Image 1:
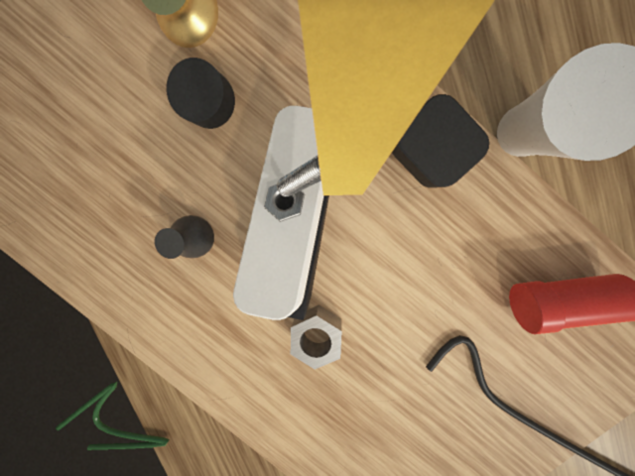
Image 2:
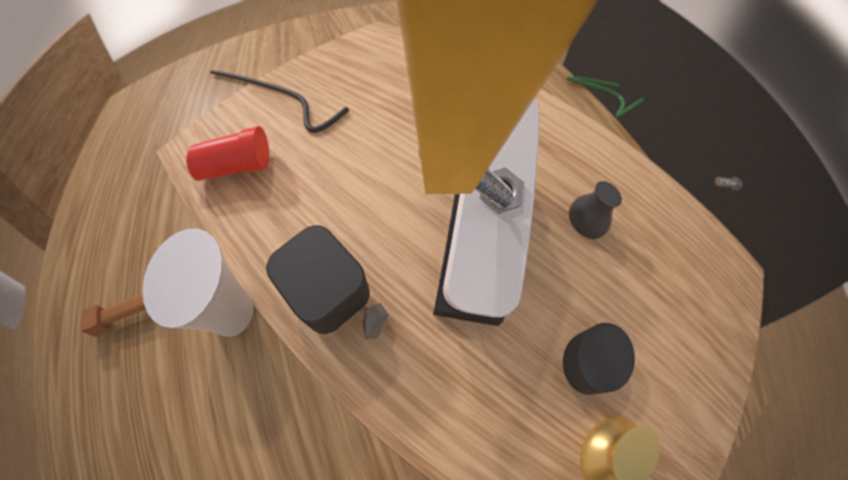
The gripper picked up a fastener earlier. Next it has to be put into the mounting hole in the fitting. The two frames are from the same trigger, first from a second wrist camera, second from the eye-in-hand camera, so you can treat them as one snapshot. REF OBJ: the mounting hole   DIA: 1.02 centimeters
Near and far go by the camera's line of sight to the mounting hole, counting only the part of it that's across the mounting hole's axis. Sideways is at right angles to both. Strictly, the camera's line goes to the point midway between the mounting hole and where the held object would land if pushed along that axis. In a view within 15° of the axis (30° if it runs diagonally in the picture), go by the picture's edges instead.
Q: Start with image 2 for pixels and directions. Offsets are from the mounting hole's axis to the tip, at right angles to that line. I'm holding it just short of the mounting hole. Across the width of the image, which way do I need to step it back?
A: To the right.
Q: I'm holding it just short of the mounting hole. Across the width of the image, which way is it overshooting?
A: To the left.
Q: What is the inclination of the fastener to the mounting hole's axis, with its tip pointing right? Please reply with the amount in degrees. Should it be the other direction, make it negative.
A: 34
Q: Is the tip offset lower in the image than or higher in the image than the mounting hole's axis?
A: Lower
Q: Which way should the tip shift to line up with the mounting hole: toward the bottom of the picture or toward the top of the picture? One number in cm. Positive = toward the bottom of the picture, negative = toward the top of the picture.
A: -0.6
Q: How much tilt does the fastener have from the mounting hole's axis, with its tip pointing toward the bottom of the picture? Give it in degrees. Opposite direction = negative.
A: 4
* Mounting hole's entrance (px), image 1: (284, 200)
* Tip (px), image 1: (285, 187)
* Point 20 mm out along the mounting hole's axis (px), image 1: (277, 186)
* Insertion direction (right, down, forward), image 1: [0.03, 0.16, 0.99]
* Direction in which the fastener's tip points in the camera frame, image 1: [-0.53, 0.08, 0.84]
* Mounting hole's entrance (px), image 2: (502, 188)
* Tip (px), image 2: (503, 197)
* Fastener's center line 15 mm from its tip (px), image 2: (489, 185)
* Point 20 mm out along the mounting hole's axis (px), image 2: (513, 172)
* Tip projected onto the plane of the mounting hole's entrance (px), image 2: (501, 200)
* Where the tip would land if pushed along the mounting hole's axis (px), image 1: (286, 190)
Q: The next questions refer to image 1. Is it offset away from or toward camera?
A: Away
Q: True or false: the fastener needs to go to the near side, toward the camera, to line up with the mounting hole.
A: True
